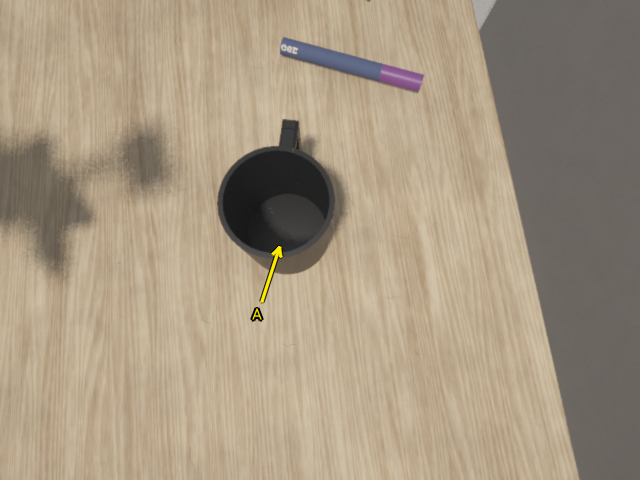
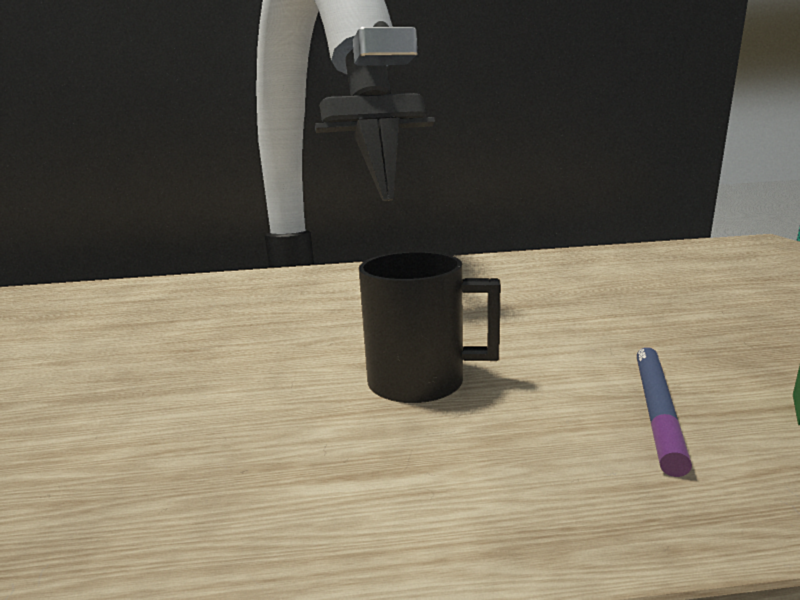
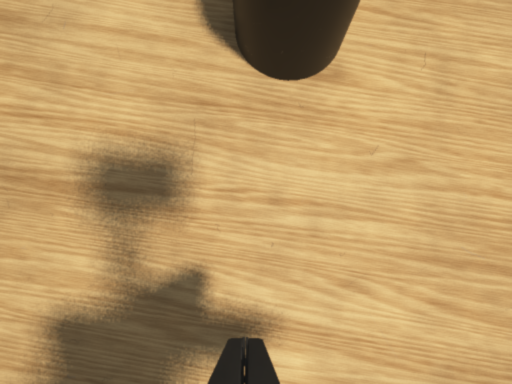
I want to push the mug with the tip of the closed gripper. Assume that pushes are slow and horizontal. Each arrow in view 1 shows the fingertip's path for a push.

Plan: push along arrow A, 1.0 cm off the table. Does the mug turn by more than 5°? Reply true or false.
false
